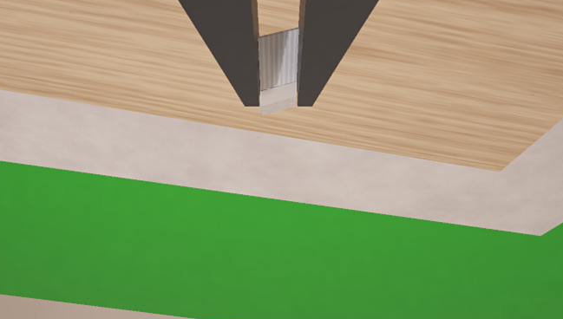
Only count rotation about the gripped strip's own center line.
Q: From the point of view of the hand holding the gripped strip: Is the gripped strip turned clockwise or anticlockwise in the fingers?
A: Anticlockwise
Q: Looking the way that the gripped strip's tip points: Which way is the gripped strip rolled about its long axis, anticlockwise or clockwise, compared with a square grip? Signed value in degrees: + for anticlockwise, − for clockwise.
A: 20
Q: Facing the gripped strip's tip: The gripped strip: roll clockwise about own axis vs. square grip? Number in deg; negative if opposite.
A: 20
